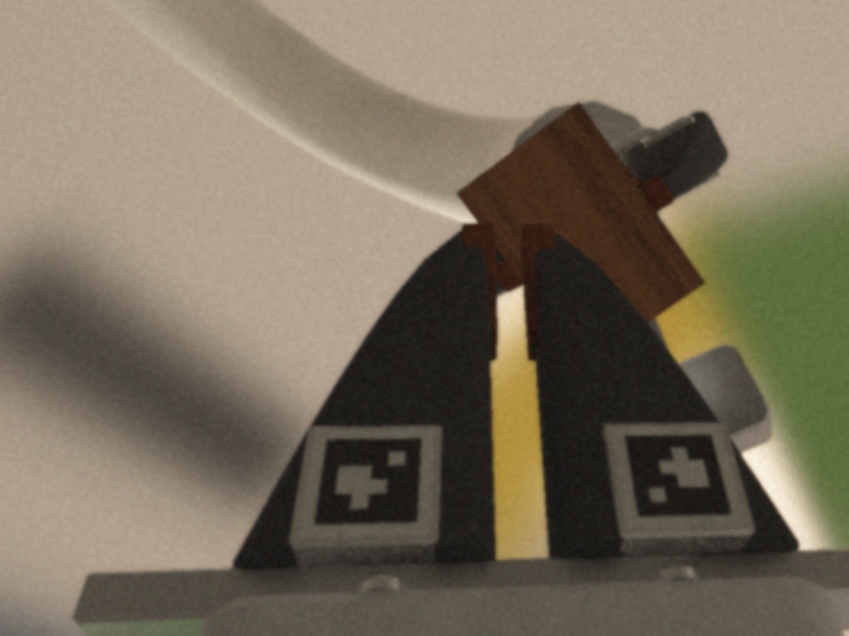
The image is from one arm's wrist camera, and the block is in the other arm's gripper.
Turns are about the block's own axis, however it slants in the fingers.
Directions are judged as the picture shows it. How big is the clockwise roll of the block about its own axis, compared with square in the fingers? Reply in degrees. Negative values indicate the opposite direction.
-6.6
